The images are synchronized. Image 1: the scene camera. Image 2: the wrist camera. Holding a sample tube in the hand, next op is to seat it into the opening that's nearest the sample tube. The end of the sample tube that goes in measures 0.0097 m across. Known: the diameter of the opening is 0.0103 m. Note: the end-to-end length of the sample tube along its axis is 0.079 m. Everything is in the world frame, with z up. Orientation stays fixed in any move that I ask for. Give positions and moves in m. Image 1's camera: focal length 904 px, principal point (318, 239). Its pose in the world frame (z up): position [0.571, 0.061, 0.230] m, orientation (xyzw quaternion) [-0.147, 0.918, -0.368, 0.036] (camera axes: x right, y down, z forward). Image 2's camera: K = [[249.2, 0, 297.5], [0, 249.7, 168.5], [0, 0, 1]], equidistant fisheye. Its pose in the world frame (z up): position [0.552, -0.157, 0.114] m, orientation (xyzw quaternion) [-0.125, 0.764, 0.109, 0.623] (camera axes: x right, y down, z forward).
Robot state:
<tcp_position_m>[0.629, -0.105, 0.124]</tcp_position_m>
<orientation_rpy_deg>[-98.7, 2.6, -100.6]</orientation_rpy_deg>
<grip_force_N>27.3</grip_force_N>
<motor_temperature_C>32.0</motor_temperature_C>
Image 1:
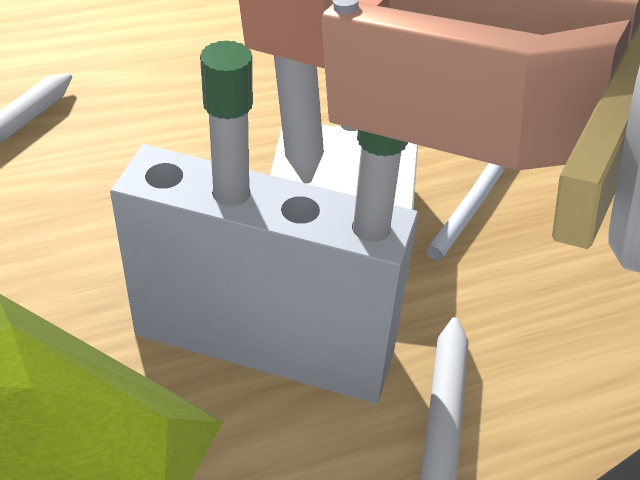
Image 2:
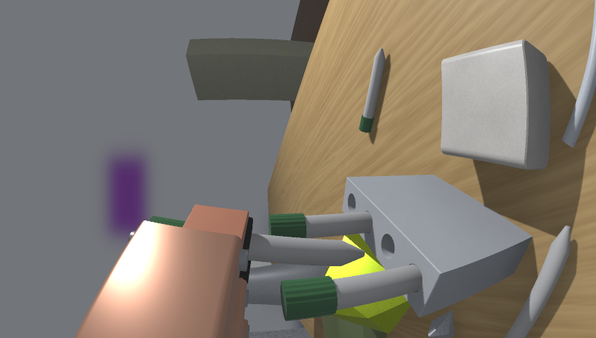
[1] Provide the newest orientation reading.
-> [-98.7, 2.6, -100.6]
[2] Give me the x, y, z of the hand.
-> [0.629, -0.105, 0.124]
